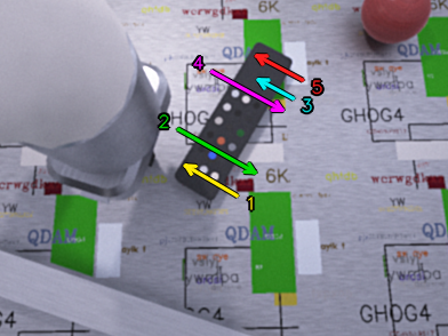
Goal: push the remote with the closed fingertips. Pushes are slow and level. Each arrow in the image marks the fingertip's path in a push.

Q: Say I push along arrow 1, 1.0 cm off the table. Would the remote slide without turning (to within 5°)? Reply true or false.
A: false

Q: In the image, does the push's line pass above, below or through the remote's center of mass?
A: Below it

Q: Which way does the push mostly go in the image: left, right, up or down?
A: left
